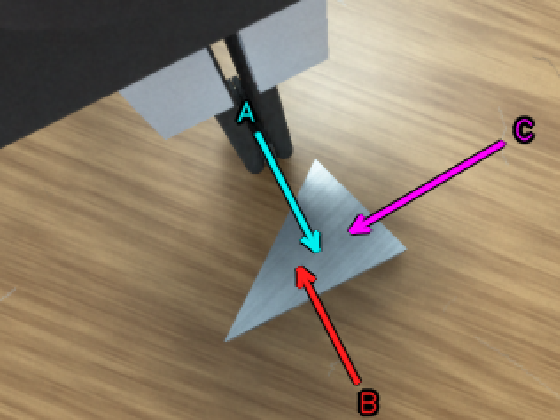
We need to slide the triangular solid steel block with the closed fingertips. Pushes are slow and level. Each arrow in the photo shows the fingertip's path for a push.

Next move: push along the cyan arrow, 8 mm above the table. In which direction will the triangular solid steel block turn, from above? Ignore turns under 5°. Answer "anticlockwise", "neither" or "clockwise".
clockwise
